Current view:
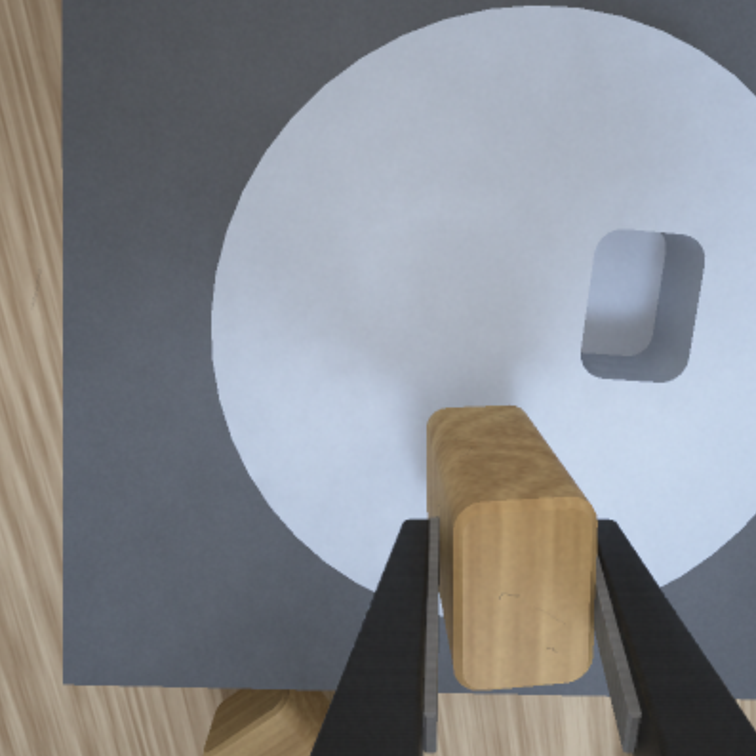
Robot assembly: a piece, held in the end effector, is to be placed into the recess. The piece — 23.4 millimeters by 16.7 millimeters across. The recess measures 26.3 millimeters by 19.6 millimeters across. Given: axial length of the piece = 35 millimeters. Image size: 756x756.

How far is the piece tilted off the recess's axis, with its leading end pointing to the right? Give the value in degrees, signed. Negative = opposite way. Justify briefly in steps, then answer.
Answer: Leading end at [477, 473]
30 mm back along its center line: [517, 576]
If it were straight, that would be at [508, 584]
The difference has a component of 8.7 px to the right
At about 8.21 px/mm, that's 8.7 / 8.21 = 1.1 mm
Its tail end leans asin(1.1 / 30) = 2° that way, so its leading end points to the left
Answer: -2

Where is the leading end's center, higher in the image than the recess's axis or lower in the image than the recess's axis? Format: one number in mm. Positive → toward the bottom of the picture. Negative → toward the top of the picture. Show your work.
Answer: Leading end at [477, 473], recess at [642, 307]
Gap along the axis ≈ 8.6 mm
Pushed straight in, it lands at [470, 451]
Its miss has a component of 139.4 px toward the bottom of the picture
Scale that way ≈ 5.51 px/mm
Offset = 139.4 / 5.51 = 25.3 mm
Answer: 25.3

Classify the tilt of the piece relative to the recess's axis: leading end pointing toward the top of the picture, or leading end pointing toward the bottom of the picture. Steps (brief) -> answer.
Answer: Leading end at [477, 473]
30 mm back along its center line: [517, 576]
If it were straight, that would be at [508, 584]
The difference has a component of 8.0 px toward the top of the picture
At about 7.49 px/mm, that's 8.0 / 7.49 = 1.1 mm
Its tail end leans asin(1.1 / 30) = 2° that way, so its leading end points toward the bottom of the picture
Answer: down

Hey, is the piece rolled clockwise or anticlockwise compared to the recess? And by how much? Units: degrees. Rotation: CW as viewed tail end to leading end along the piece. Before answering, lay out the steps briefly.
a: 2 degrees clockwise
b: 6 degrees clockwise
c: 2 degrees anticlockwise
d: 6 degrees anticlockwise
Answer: Across its leading end, its midline runs from [432, 475] to [521, 471]
Matched to the recess, that would run from [432, 471] to [520, 475]
So it's rolled about 6° anticlockwise
Answer: d

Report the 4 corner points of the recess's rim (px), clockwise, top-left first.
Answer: [598, 226], [709, 236], [684, 384], [577, 376]

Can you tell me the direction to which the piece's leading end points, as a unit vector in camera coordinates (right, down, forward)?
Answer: [-0.12, -0.15, 0.98]

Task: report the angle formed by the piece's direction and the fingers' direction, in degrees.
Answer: 15 degrees

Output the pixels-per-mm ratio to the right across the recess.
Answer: 5.6

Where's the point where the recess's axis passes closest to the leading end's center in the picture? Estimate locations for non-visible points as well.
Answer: [662, 319]

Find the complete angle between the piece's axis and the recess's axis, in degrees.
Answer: 3 degrees
